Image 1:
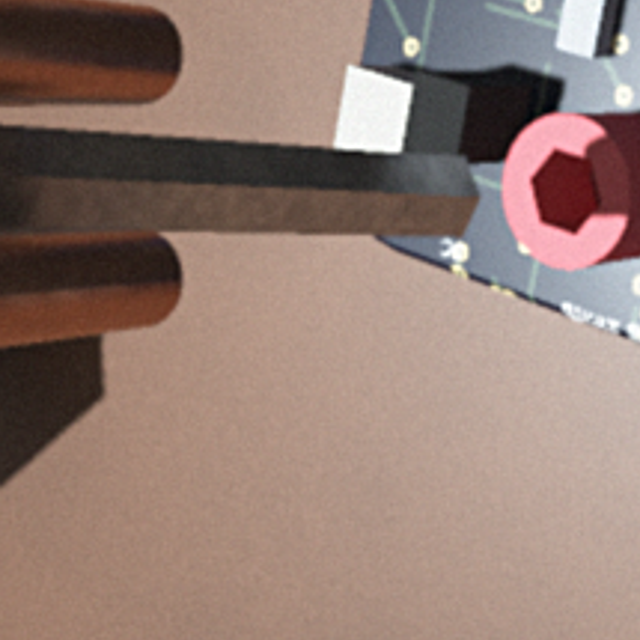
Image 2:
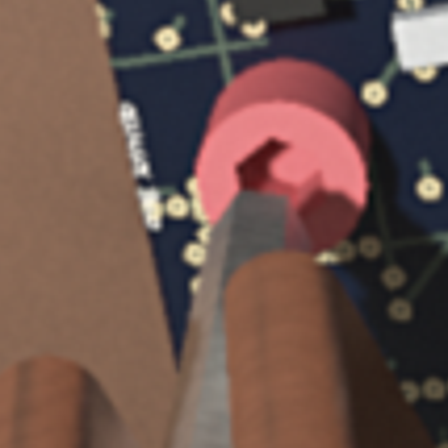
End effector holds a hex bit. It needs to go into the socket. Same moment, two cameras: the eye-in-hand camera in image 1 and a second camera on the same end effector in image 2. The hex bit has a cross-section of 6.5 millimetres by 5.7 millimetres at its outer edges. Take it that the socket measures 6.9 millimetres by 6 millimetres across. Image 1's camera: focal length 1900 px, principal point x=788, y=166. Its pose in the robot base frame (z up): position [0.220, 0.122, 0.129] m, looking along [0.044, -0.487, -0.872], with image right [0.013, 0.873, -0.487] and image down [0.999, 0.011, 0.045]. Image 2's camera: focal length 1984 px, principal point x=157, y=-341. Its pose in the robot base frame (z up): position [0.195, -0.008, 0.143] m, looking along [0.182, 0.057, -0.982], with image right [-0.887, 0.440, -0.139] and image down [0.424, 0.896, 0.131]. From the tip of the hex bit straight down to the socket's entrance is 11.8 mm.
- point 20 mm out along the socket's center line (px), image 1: x=387, y=208
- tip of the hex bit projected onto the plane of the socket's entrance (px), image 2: x=274, y=164
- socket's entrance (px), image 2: x=280, y=183
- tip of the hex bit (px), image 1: x=450, y=197
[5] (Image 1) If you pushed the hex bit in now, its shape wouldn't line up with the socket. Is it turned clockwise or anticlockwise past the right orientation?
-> It's turned anticlockwise past it.
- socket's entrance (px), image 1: x=565, y=191
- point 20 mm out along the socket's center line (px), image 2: x=254, y=313
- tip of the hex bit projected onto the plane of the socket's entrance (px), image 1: x=550, y=187
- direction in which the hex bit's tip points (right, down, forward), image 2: [0.09, -0.03, 1.00]
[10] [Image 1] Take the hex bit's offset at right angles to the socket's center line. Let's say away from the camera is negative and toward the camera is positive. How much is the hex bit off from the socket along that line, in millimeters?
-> -1.4 mm
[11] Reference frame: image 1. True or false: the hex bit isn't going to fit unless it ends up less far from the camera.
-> True
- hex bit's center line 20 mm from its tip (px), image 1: x=224, y=187
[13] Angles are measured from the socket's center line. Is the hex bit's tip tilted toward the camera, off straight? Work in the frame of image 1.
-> Yes.
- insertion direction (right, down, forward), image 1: [0.49, -0.04, 0.87]
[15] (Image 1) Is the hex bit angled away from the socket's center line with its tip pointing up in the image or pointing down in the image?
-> down
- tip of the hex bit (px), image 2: x=260, y=234
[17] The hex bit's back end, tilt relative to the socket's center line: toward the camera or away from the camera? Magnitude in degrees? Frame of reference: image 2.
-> 6 degrees toward
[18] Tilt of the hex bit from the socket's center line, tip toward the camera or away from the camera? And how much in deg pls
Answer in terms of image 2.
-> 6 degrees away
